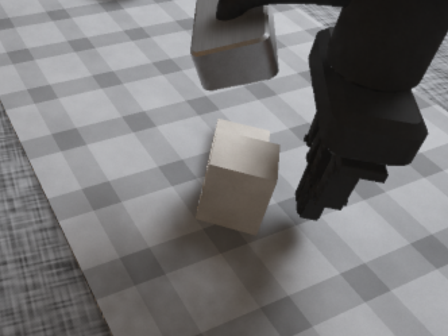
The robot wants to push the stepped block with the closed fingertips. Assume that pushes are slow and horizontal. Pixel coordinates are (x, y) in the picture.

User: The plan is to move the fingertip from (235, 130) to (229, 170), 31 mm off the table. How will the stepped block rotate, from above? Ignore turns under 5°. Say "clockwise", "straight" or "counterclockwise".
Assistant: counterclockwise
